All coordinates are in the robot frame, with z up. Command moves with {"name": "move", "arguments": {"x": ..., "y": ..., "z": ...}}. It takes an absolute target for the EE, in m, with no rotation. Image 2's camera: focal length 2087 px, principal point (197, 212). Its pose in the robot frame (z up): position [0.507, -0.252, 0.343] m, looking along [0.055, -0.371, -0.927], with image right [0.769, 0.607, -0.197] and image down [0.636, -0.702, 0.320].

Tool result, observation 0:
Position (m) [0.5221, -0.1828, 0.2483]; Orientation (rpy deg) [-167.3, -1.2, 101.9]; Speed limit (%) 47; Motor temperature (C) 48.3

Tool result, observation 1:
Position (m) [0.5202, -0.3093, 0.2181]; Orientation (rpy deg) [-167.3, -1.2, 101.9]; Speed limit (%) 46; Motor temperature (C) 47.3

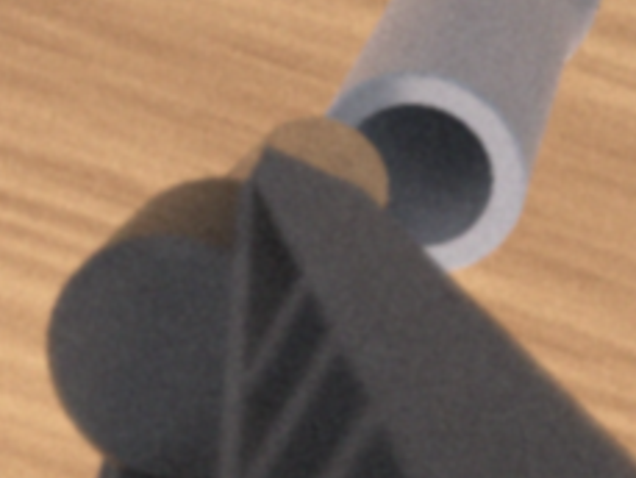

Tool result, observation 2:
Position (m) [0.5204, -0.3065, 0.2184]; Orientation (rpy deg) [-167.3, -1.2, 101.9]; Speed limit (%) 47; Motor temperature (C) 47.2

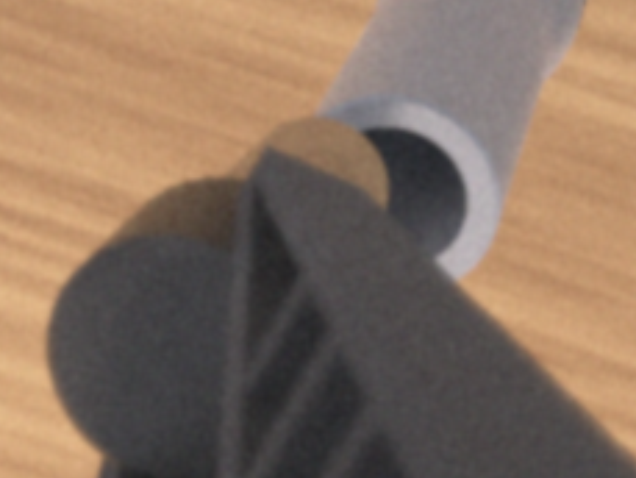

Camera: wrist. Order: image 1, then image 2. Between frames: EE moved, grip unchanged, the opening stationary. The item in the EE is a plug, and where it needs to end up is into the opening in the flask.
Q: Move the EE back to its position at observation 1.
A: {"name": "move", "arguments": {"x": 0.5202, "y": -0.3093, "z": 0.2181}}

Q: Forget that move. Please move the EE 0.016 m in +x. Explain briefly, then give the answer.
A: Now at [0.5204, -0.3065, 0.2184]
Move by [0.0160, 0.0000, 0.0000]
x: 0.5204 + 0.0160 = 0.5364
y: -0.3065 + 0.0000 = -0.3065
z: 0.2184 + 0.0000 = 0.2184
Final answer: {"name": "move", "arguments": {"x": 0.5364, "y": -0.3065, "z": 0.2184}}

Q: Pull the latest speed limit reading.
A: 47%
